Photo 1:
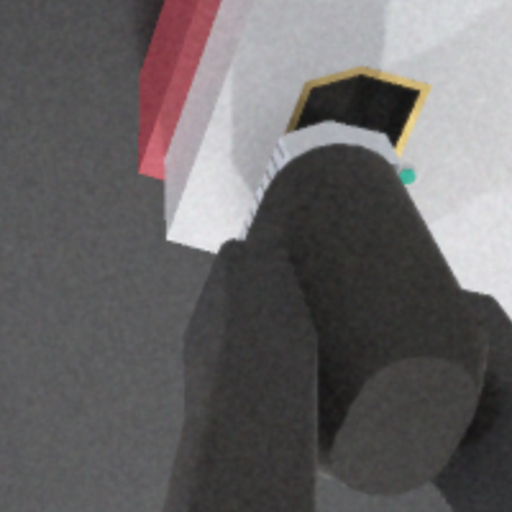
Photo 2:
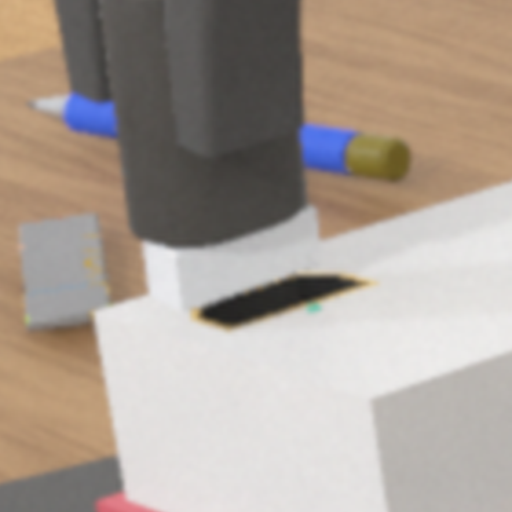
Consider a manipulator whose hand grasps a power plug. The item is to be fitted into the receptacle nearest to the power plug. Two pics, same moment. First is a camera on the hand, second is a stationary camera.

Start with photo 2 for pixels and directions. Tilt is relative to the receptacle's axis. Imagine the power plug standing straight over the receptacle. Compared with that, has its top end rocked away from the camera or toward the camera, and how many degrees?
Toward the camera, 8 degrees.
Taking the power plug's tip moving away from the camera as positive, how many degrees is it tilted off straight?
8°
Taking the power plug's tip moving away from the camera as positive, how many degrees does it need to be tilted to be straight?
-8°
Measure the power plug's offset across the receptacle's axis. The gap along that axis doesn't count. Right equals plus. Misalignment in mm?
-5.7 mm
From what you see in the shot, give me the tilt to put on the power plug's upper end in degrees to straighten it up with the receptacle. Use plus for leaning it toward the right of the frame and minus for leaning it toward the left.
-3°
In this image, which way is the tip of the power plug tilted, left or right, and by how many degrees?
Left, 3 degrees
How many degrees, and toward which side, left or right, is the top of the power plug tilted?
3 degrees, right
